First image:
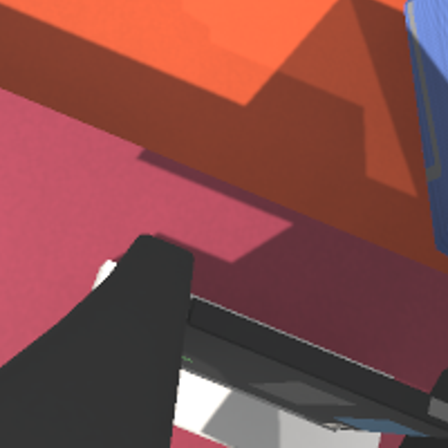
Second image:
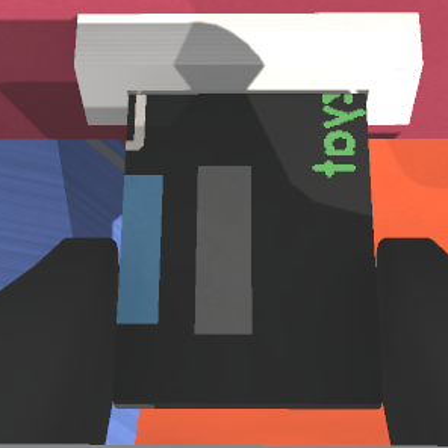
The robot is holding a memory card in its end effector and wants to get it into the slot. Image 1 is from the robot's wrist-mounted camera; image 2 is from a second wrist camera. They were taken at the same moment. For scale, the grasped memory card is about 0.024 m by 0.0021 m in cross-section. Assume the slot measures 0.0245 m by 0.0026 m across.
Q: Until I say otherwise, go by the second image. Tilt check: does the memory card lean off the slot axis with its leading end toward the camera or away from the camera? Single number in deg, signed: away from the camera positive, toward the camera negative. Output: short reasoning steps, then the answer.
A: If it were straight, the memory card would be seen about 60° from end-on
It's seen about 60° from end-on
Its rear end leans 60 - 60 = 0°
Final answer: 0
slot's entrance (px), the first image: [234, 376]
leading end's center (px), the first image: [235, 376]
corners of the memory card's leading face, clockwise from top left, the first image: [134, 323], [341, 408], [336, 429], [127, 344]
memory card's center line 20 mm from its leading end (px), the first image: [288, 372]
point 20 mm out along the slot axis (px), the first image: [286, 372]
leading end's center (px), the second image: [246, 97]
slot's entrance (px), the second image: [247, 96]
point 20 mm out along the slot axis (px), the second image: [248, 279]
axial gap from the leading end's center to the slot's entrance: 0.2 mm
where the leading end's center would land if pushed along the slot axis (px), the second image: [246, 96]
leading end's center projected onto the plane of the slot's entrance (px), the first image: [235, 376]

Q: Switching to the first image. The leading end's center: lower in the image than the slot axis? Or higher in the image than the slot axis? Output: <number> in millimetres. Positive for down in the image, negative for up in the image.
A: 0.0

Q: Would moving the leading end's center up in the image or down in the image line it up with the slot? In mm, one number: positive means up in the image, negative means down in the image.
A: 0.0

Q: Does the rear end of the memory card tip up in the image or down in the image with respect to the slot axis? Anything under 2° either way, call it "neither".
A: neither
